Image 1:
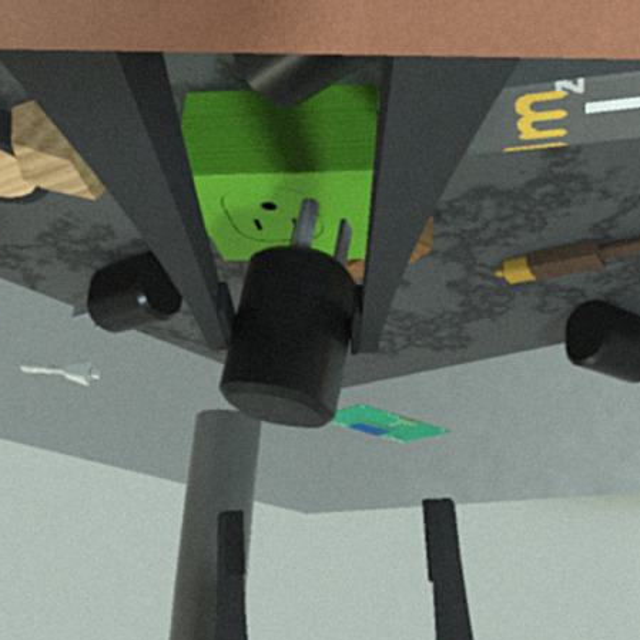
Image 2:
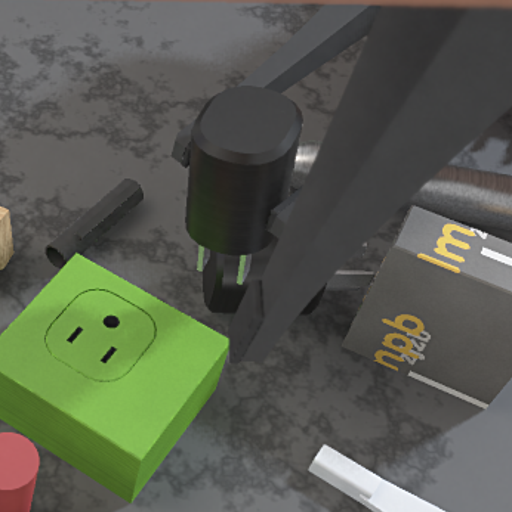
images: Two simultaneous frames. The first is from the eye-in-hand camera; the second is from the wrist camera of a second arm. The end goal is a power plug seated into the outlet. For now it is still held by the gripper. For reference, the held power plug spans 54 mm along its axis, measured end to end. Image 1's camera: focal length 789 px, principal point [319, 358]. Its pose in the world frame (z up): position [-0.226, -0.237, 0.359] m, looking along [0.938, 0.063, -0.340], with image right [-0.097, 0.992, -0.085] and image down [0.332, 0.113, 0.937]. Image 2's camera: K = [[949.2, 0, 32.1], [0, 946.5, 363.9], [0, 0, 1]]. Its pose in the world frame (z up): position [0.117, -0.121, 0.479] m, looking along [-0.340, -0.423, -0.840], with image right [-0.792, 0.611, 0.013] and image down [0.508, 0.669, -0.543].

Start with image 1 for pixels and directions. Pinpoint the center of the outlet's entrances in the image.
[273, 216]
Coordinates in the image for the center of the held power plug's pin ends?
[318, 213]
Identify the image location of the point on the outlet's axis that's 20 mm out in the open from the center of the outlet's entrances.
[266, 273]
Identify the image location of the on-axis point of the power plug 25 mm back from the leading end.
[299, 300]
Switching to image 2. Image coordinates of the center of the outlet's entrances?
[100, 333]
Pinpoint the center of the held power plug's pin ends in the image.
[229, 259]
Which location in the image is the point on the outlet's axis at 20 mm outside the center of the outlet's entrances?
[105, 295]
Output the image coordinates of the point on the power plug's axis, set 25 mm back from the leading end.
[237, 200]
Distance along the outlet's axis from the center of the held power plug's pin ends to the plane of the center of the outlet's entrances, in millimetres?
19.9 mm
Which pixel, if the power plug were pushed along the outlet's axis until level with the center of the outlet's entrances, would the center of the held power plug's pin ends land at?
[217, 298]
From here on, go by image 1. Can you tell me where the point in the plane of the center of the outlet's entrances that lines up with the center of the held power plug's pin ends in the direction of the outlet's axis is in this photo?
[324, 149]
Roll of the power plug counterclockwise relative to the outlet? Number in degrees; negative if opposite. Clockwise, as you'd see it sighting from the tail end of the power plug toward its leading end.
8
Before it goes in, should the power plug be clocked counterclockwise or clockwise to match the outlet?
clockwise
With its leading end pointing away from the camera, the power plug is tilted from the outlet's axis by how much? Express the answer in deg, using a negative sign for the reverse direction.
-2
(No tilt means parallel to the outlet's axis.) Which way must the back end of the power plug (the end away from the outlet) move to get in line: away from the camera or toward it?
Toward it
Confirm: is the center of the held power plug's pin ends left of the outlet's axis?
No
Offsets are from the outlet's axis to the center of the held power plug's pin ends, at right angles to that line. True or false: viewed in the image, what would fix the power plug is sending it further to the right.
False
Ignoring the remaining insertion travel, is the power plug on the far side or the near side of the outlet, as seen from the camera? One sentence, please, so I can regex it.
It is on the near side.
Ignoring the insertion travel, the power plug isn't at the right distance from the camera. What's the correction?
Move it farther from the camera.
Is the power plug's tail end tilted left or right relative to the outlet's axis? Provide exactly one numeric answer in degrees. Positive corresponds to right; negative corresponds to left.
-6
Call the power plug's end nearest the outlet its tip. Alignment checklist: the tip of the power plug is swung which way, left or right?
right
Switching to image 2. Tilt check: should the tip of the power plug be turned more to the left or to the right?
left
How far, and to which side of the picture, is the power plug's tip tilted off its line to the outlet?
6° to the right
